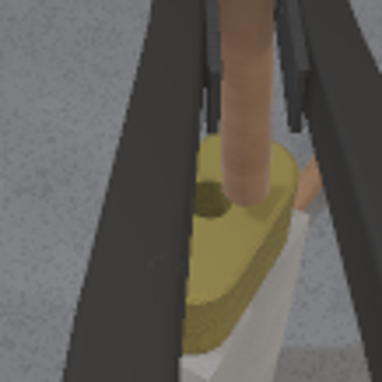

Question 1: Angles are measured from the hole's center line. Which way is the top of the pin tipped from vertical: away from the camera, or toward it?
toward
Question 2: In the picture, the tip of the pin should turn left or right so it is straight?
left
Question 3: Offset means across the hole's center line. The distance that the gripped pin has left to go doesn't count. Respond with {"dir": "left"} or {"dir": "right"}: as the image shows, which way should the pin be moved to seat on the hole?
{"dir": "left"}
